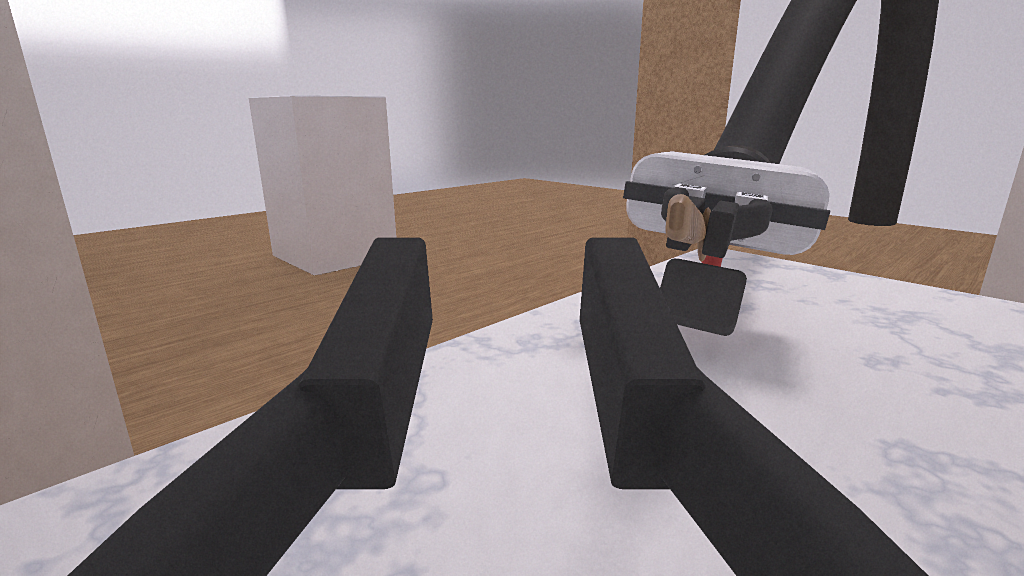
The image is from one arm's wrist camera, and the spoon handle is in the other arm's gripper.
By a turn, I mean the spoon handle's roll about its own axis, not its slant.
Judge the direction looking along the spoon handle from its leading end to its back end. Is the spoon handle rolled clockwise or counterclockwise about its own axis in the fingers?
counterclockwise
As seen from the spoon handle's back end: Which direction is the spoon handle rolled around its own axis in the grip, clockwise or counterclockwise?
clockwise
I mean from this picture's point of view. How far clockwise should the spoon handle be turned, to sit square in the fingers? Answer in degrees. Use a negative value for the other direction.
6
